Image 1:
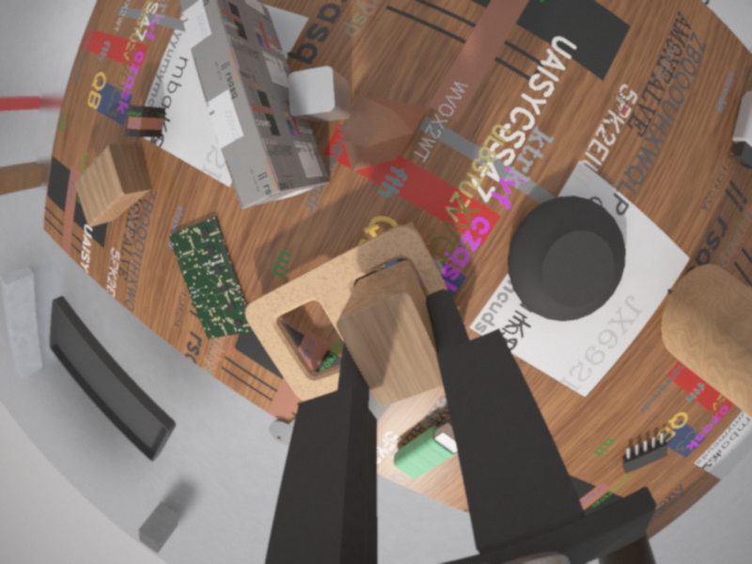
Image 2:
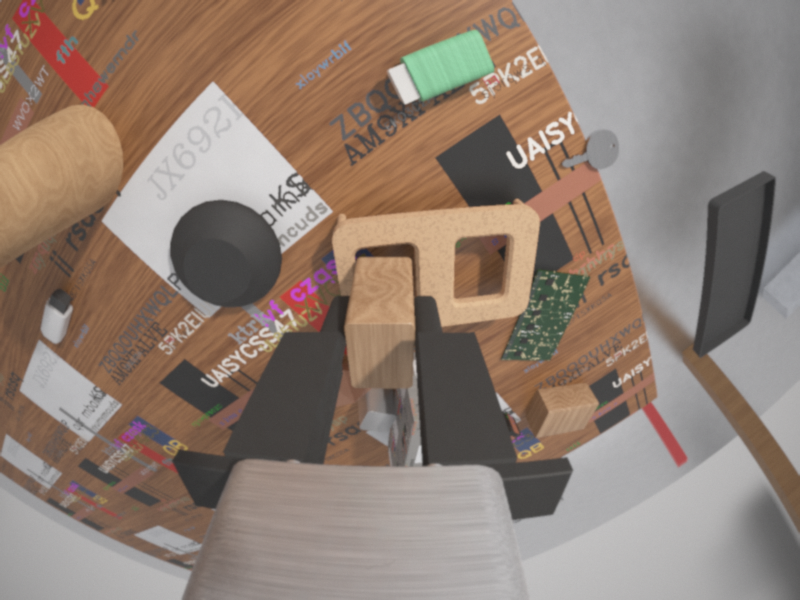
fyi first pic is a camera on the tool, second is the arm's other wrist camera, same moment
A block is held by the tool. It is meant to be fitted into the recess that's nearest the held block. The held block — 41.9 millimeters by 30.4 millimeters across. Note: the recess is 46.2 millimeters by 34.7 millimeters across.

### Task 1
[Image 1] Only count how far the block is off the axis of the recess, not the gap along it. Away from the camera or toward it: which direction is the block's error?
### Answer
Toward the camera.

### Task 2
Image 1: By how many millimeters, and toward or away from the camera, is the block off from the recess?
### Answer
2.6 mm toward the camera.

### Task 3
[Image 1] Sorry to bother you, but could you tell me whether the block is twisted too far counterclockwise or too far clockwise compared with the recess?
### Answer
Clockwise

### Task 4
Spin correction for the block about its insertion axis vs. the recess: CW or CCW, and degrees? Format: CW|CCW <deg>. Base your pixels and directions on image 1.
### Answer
CCW 3

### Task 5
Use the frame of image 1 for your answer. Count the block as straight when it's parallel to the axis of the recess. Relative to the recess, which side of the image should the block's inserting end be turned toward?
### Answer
Right

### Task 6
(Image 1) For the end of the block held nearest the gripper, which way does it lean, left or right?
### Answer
right

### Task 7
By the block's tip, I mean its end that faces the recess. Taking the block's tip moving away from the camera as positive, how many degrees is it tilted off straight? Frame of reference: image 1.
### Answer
5°
